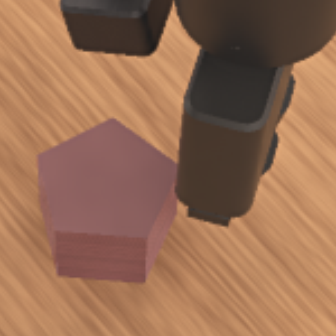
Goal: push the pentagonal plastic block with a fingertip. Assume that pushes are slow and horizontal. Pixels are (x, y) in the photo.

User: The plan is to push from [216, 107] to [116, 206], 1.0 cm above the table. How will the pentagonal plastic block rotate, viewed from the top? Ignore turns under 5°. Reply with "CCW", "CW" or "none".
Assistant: none
